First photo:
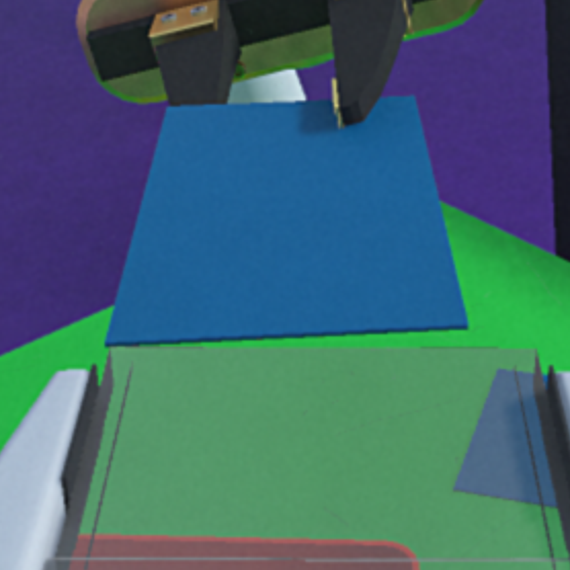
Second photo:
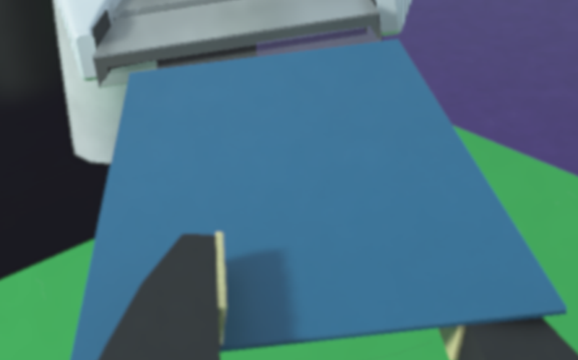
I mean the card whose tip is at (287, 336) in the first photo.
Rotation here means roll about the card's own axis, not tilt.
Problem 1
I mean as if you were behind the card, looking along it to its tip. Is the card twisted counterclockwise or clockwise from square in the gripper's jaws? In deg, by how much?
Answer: counterclockwise, 12°
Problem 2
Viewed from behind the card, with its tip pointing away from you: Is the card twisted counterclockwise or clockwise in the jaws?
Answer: counterclockwise
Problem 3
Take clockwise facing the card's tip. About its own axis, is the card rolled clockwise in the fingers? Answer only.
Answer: yes
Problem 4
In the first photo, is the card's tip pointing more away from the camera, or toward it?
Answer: toward
